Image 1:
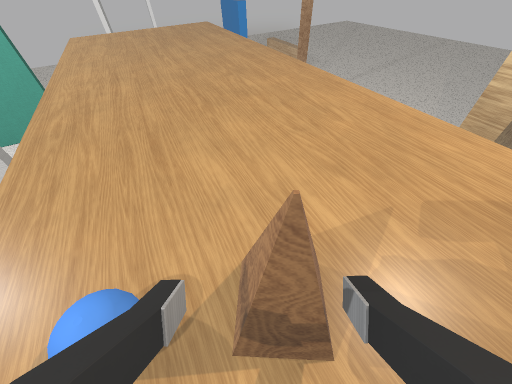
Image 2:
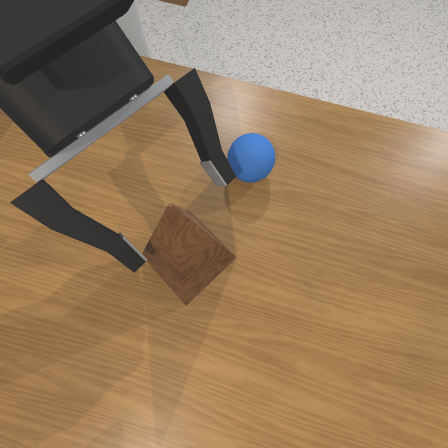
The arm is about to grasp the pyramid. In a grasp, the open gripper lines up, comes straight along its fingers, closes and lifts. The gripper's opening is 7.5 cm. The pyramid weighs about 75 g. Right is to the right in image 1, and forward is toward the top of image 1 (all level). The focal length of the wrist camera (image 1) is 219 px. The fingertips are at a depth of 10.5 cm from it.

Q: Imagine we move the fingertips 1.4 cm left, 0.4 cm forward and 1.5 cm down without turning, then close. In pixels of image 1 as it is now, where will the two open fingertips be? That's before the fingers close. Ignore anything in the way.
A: [168, 297] and [306, 294]

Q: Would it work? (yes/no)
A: no

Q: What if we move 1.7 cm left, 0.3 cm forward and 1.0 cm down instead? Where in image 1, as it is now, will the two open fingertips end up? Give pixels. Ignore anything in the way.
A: [160, 297] and [303, 294]

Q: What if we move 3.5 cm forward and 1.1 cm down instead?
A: [202, 242] and [322, 239]
